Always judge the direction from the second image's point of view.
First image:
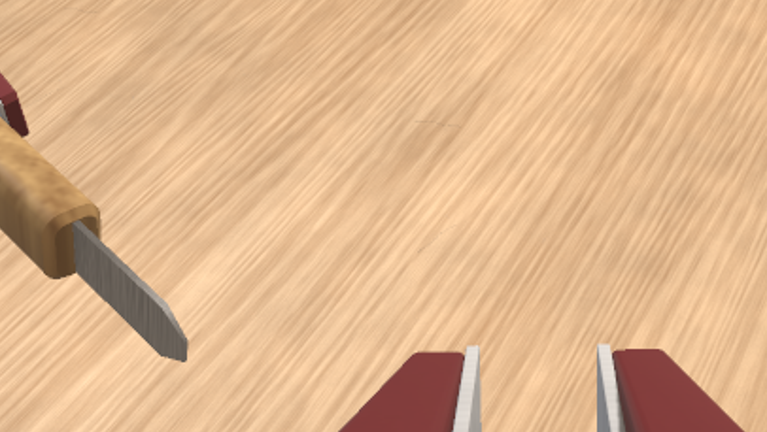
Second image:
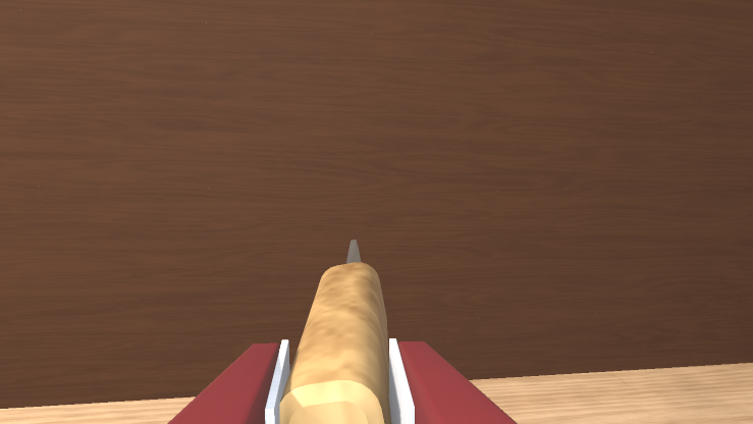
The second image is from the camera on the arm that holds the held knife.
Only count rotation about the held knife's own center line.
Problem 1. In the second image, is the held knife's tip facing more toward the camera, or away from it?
Away
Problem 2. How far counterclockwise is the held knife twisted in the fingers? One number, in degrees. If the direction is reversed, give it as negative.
11
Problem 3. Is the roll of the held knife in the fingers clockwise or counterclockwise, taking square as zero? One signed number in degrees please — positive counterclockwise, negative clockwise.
11
